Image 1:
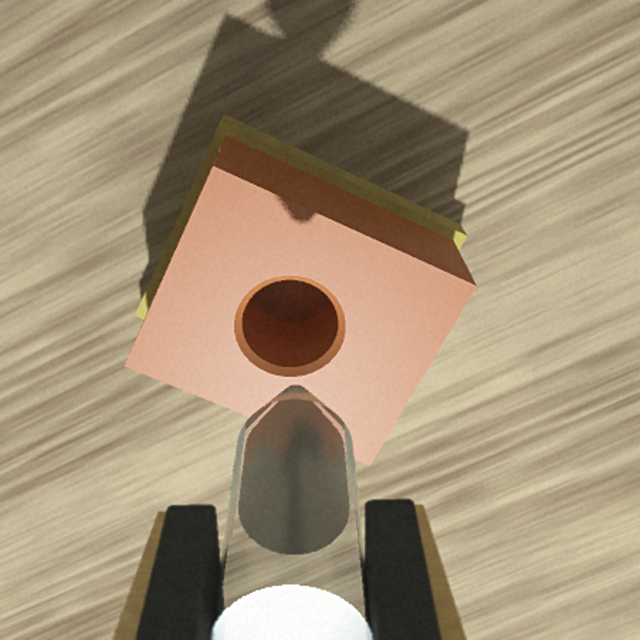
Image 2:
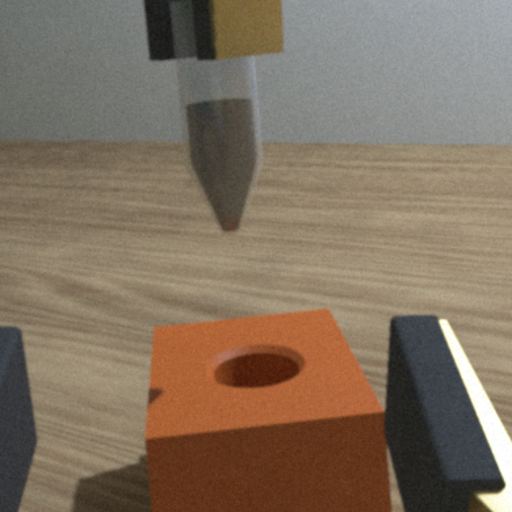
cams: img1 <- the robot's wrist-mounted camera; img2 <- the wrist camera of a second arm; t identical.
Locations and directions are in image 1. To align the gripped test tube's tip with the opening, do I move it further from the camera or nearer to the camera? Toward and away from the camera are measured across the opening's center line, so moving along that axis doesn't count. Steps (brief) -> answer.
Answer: Image 1: leading end at [295, 396], opening at [289, 327]
Image 2: leading end at [230, 231], opening at [255, 365]
Let g be the gap along the axis, d the offset away from image 1's camera, and s the offset to the right in image 1
s ≈ 1.9 mm
In image 1 it looks 15.4 mm out along the axis: 0.43 g + 0.9 d - 0.01 s = 15.4
In image 2 it looks 39.1 mm out along the axis: 0.91 g + 0.19 d + 0.36 s = 39.1
Solving: g = 42.9 mm, d = -3.4 mm
So: Further

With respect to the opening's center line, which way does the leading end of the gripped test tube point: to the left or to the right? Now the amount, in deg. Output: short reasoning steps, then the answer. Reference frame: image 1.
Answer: Leading end at [295, 396]
50 mm back along its center line: [293, 548]
If it were straight, that would be at [293, 548]
The difference has a component of 0.0 px to the left
At about 5.92 px/mm, that's 0.0 / 5.92 = 0.0 mm
Its back end leans asin(0.0 / 50) = 0° that way
So: 0°
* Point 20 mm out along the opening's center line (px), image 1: [288, 361]
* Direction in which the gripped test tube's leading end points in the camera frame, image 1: [0.00, -0.36, 0.93]
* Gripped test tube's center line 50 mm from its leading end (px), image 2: [215, 70]
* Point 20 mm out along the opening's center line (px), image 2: [250, 302]
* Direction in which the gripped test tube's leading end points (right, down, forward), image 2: [0.09, 0.99, 0.08]
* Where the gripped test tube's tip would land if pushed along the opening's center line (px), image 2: [242, 366]
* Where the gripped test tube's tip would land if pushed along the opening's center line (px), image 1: [297, 316]
